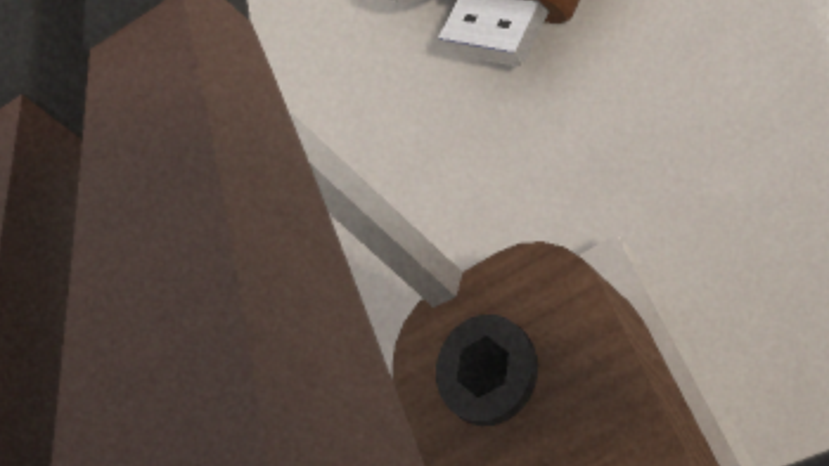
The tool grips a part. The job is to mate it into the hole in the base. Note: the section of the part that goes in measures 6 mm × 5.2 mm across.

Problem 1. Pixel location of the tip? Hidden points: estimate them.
(442, 284)
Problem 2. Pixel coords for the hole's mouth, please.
(482, 366)
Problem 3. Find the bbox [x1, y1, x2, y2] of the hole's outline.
[456, 337, 508, 396]
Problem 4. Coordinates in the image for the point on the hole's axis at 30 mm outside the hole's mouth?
(318, 233)
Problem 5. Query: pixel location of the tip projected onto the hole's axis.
(464, 351)
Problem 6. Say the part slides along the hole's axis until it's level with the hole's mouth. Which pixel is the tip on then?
(459, 299)
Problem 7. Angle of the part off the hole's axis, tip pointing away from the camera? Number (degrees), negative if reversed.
-3.8
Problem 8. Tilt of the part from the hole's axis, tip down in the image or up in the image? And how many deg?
2.0° down
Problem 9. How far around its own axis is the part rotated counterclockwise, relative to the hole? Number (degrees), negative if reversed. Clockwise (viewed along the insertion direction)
-4.9
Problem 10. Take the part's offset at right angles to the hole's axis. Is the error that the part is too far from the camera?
Yes
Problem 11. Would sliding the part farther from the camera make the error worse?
Yes
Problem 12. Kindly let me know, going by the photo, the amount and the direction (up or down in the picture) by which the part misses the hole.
Up, 4 mm
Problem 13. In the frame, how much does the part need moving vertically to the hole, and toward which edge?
4 mm, toward the bottom edge
